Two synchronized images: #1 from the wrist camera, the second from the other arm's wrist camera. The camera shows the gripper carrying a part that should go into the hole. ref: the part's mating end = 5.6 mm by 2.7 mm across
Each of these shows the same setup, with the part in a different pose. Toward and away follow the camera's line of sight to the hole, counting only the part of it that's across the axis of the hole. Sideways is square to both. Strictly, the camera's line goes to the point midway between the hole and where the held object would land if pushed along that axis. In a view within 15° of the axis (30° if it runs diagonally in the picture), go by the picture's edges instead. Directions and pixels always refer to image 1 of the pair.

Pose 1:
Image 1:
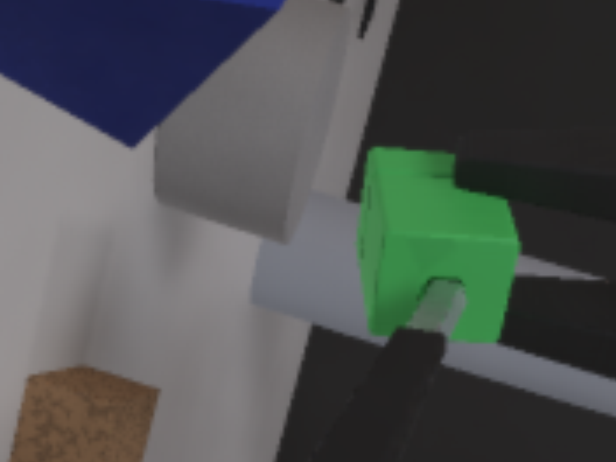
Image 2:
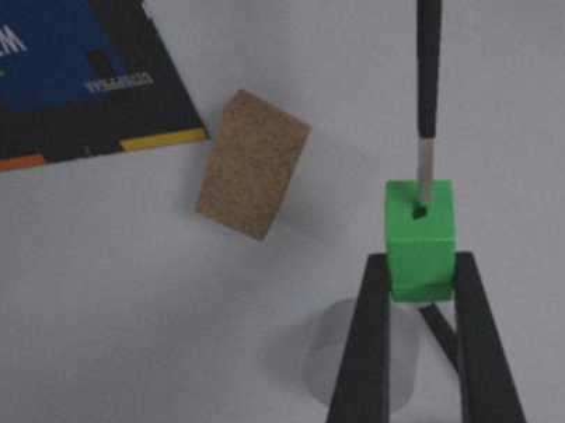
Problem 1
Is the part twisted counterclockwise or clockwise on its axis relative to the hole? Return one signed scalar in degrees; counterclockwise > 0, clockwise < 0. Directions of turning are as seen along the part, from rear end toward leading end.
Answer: 5

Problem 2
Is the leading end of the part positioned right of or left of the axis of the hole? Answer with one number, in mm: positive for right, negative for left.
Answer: 0

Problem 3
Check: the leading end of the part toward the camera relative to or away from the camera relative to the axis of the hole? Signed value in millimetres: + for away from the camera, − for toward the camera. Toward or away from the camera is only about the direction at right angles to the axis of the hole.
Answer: -1

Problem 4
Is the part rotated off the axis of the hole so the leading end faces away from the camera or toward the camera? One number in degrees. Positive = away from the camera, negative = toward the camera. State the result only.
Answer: 10

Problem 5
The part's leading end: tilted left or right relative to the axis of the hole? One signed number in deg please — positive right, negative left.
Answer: 18
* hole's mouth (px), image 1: (442, 290)

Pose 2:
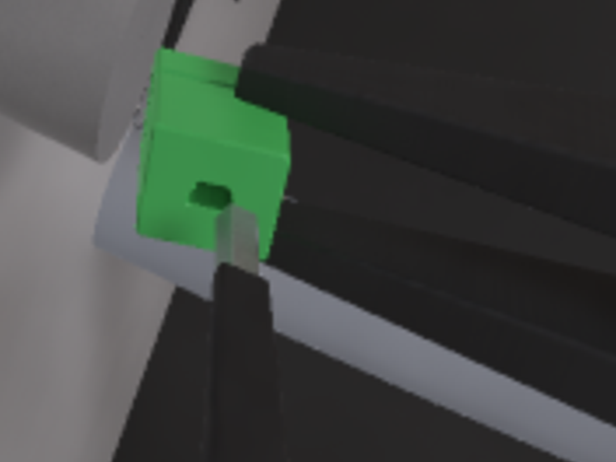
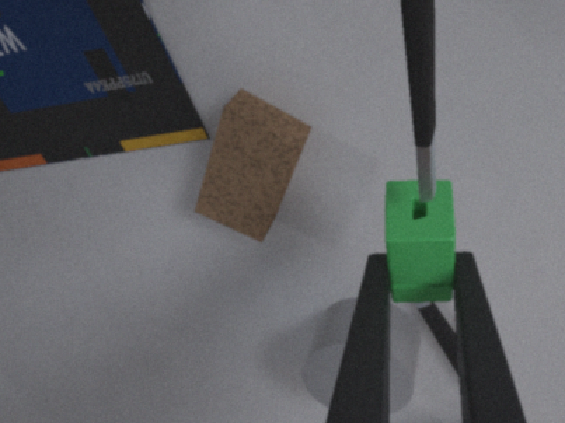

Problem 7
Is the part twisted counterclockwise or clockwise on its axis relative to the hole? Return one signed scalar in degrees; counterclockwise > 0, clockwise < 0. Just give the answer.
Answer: -12

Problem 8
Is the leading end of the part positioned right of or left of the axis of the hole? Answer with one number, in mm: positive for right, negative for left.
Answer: 3

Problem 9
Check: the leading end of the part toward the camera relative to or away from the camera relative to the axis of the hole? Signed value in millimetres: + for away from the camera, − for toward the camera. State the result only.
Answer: -1

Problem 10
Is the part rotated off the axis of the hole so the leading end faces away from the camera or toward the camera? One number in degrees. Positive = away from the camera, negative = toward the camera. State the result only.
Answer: -2

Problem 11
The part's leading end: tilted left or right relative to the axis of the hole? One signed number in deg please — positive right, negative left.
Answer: 0
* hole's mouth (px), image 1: (211, 197)

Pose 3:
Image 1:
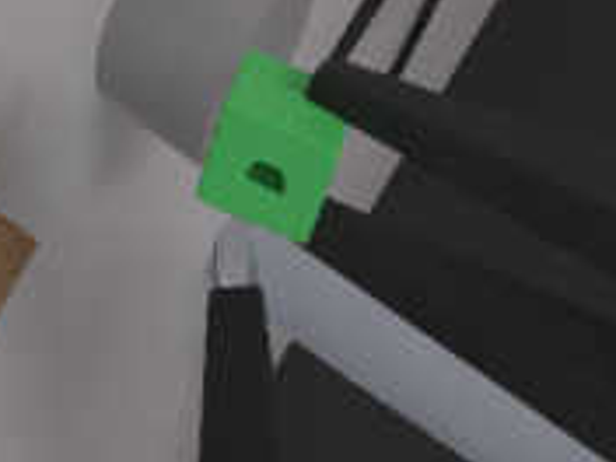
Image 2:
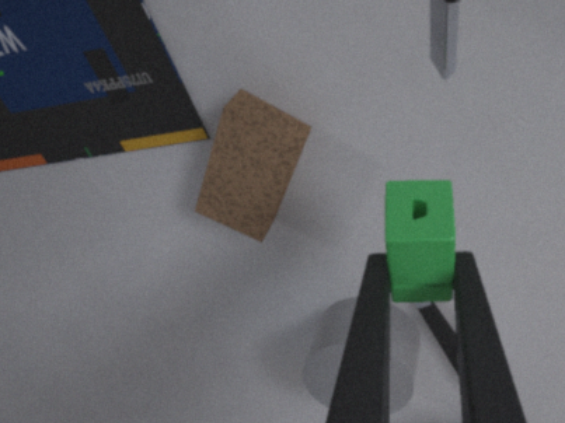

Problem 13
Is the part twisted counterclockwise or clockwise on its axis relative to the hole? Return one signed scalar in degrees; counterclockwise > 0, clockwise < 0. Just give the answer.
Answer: 24

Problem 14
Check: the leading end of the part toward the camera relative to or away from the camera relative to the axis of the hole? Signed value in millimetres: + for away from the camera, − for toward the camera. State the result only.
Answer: -5

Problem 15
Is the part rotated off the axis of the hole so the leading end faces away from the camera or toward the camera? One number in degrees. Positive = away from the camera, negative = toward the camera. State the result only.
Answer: 0

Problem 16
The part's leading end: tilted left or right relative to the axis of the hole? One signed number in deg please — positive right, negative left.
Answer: -10
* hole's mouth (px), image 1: (266, 176)

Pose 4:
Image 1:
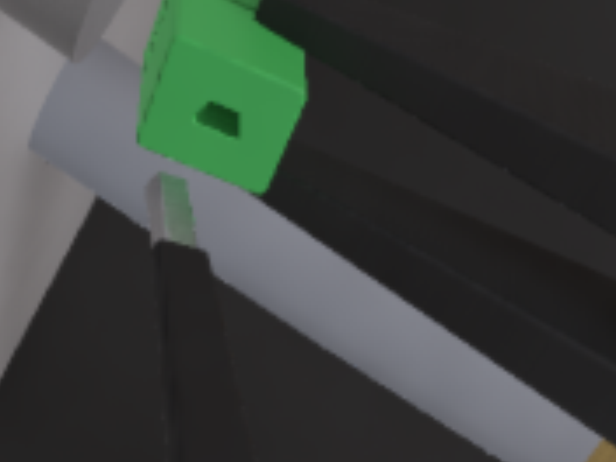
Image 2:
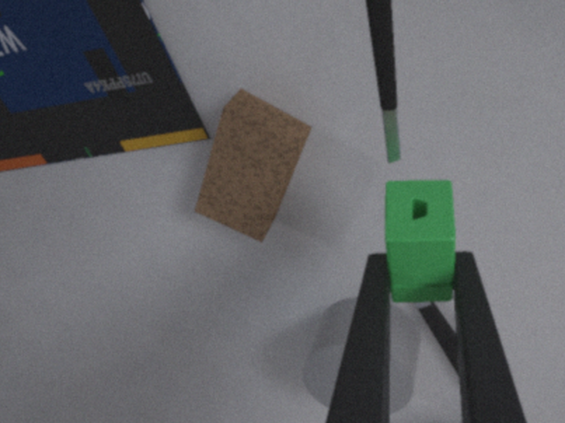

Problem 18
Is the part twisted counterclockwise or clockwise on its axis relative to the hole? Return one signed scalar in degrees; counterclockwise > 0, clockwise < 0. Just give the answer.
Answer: 1

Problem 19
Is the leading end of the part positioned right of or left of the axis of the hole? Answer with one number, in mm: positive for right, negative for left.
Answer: -6

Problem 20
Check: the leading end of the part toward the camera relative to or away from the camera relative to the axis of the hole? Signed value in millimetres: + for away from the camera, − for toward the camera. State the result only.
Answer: 3

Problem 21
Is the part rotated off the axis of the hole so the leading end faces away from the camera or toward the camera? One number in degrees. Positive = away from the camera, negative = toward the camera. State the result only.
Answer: -3

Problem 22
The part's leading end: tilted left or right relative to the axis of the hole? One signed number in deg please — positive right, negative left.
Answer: -7
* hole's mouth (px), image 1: (220, 119)
